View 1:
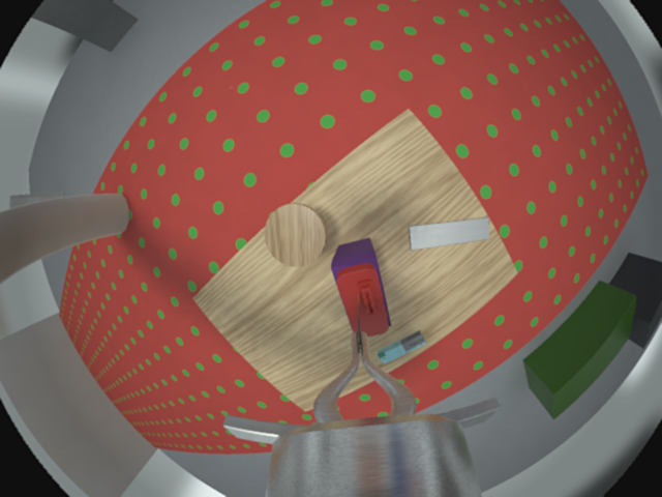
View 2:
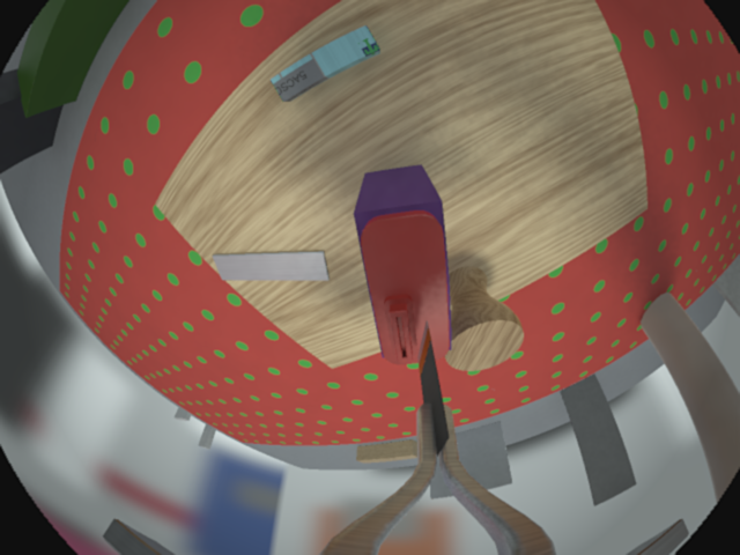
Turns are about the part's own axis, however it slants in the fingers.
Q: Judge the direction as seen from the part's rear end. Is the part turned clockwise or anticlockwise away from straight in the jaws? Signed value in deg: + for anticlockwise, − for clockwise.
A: 0
